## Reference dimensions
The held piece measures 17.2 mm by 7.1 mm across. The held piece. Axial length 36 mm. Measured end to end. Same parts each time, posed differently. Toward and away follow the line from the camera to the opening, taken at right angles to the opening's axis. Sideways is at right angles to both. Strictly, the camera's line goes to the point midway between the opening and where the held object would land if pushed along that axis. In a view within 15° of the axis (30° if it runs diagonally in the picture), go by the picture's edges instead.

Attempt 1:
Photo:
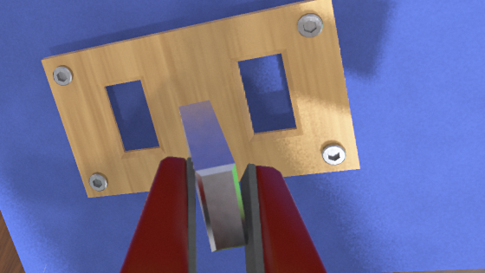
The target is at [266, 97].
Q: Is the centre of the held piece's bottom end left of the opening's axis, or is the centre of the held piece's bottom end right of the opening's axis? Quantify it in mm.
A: left, 12.5 mm

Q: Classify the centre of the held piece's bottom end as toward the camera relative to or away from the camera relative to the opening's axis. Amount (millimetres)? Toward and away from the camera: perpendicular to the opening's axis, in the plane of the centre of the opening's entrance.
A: away, 3.8 mm

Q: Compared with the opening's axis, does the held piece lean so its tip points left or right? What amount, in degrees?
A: left, 15°

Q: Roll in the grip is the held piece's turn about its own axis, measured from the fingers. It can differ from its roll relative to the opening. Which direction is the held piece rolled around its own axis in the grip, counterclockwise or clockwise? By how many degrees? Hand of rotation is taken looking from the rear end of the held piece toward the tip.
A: counterclockwise, 19°

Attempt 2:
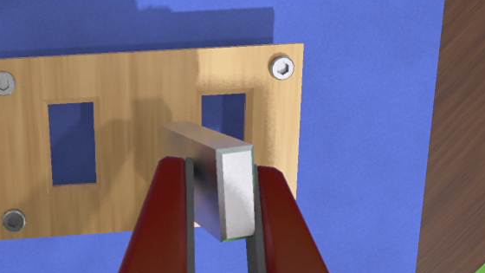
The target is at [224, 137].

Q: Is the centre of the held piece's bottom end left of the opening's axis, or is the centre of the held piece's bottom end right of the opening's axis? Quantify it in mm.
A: left, 14.7 mm

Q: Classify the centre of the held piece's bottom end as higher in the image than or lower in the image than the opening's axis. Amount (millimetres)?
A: lower, 2.3 mm

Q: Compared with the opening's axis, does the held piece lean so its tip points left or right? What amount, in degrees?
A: left, 7°

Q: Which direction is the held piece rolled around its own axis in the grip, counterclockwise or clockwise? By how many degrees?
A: counterclockwise, 11°

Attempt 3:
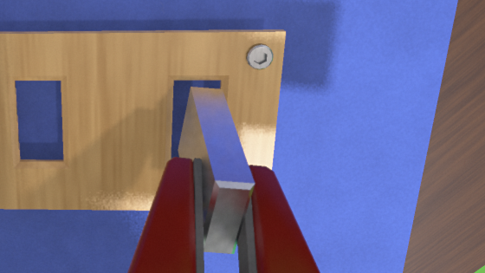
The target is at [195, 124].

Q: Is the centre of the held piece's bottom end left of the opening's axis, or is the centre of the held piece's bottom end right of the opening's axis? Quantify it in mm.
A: right, 1.0 mm

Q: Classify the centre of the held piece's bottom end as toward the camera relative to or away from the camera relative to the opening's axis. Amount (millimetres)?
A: toward, 2.8 mm

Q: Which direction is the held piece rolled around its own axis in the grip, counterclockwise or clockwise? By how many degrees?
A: 0°
